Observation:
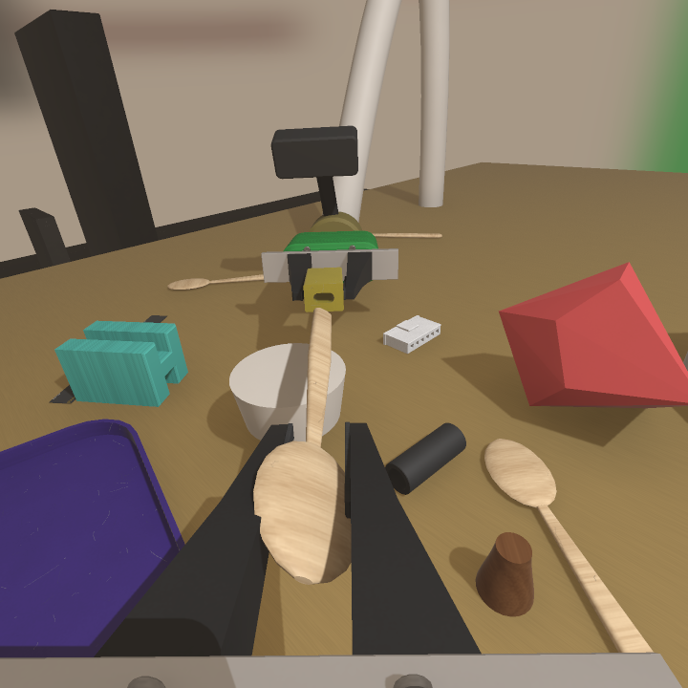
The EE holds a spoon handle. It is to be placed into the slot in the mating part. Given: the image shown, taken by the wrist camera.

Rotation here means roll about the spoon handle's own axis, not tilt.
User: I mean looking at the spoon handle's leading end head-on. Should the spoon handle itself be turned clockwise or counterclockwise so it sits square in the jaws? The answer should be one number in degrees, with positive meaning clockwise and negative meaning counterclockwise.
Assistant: 31
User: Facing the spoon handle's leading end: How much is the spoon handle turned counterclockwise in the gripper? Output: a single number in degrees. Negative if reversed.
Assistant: 31
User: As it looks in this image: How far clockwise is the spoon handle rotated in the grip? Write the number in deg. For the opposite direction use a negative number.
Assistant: 31
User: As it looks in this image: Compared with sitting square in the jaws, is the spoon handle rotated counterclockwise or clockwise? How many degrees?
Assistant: Clockwise, 31°
